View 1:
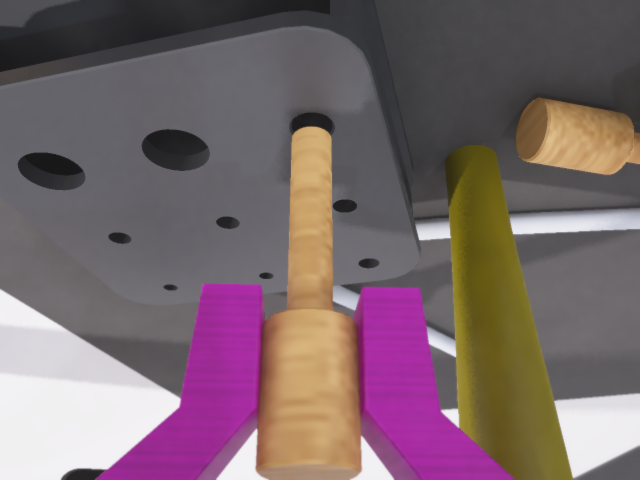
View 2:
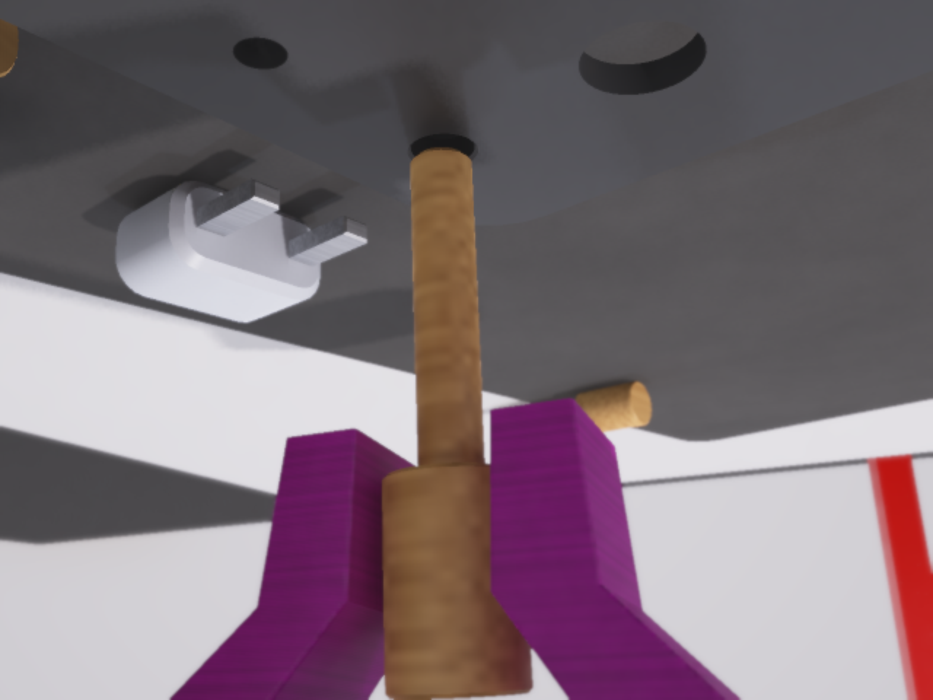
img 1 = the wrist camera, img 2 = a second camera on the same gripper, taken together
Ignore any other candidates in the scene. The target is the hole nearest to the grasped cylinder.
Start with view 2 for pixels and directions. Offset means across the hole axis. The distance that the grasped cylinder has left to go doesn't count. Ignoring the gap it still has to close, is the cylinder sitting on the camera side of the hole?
Yes

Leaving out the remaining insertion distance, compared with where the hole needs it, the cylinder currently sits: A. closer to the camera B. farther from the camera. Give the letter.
A
